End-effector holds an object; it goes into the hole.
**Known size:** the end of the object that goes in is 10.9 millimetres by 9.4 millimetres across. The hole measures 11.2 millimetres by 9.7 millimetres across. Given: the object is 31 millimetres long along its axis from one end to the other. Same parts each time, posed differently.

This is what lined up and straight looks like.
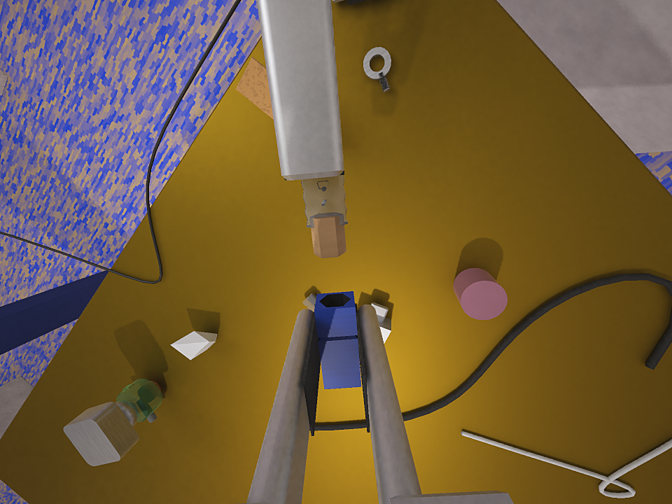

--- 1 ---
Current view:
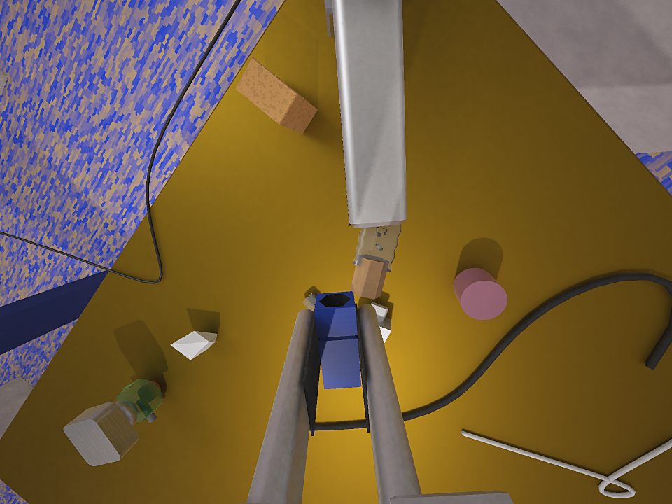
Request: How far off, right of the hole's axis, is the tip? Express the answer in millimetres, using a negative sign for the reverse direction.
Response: +11
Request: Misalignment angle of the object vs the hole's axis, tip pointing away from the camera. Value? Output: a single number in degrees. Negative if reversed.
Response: -8.0
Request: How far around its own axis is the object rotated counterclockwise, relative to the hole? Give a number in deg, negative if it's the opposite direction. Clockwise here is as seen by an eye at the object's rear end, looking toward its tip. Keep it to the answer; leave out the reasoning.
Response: -0.7
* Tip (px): (365, 293)
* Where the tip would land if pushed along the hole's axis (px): (365, 297)
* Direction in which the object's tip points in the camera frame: [-0.21, 0.96, 0.17]

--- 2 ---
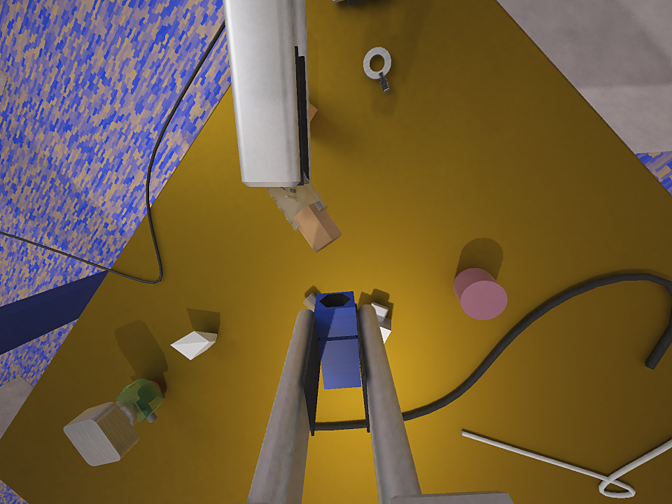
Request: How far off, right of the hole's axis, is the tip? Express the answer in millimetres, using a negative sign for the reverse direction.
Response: 0
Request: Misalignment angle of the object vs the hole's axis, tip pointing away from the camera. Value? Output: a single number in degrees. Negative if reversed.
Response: -19.8
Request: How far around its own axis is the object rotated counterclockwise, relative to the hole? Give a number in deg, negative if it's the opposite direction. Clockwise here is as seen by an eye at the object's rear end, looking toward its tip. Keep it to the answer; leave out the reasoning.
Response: -7.5
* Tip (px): (328, 243)
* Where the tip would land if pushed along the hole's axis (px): (334, 303)
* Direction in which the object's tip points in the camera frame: [0.57, 0.82, -0.03]

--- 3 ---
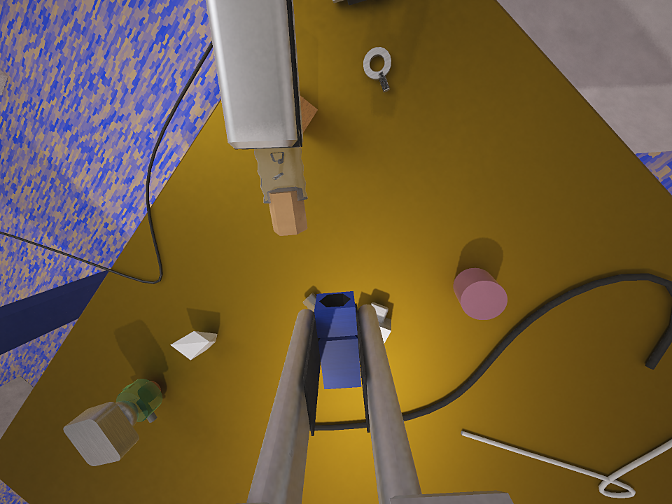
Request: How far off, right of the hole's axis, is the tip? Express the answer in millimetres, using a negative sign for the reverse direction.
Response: -12
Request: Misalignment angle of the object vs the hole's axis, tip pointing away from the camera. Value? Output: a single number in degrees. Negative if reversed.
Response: +5.3
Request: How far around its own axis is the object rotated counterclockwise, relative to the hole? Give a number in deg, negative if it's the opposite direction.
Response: -0.9
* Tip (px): (290, 230)
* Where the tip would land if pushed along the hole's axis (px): (301, 305)
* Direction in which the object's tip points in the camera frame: [0.09, 0.92, 0.39]
